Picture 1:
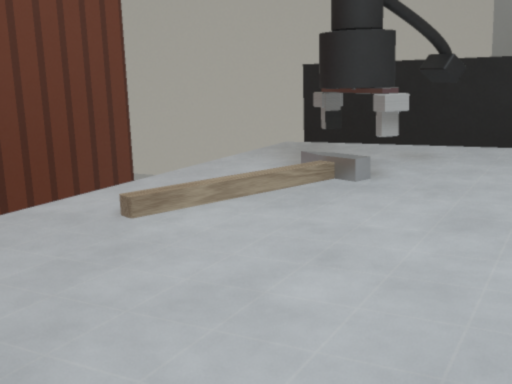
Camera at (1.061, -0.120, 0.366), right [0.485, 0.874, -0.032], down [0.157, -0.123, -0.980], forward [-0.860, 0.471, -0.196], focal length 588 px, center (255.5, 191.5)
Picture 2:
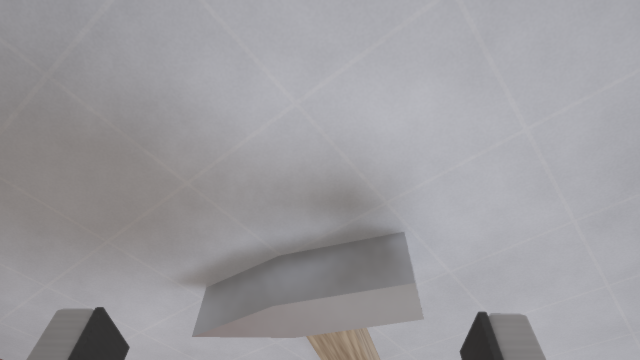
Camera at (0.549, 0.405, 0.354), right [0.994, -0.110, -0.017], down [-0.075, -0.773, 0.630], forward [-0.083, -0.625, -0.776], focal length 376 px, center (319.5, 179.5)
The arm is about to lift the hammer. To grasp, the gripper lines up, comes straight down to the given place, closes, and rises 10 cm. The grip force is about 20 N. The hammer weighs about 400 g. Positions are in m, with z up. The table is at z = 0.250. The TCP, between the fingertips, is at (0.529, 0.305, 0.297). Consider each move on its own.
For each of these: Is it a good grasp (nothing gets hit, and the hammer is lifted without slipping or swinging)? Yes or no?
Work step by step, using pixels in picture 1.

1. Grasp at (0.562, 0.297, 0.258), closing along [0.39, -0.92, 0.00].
Open fingertips: (348, 177) and (390, 163)
Their height above the table: 0.008 m
Way in: clear.
The fingers overlap it by 0.016 m from their tips.
Width at the pads: 0.024 m
Once gripped, the pads press on it head-on.
Weight: about 400 g
Center of mass: (323, 168), 0.041 m horizontally from the middle of where it's gripped
The pads can hold that.
Answer: Yes

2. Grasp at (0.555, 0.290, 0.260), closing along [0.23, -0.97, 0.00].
Open fingertips: (331, 174) and (388, 163)
Their height above the table: 0.010 m
Way in: clear.
The fingers overlap it by 0.015 m from their tips.
Width at the pads: 0.026 m
Once gripped, the pads press on it head-on.
Weight: about 400 g
Center of mass: (323, 168), 0.033 m horizontally from the middle of where it's gripped
The pads can hold that.
Answer: Yes

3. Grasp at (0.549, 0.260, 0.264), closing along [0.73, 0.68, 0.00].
Open fingertips: (291, 166) and (383, 167)
Their height above the table: 0.014 m
Way in: clear.
The fingers overlap it by 0.010 m from their tips.
Width at the pads: 0.069 m
Once gripped, the pads press on it about 10° from head-on.
Weight: about 400 g
Center of mass: (323, 168), 0.017 m horizontally from the middle of where it's gripped
The pads can hold that.
Answer: Yes
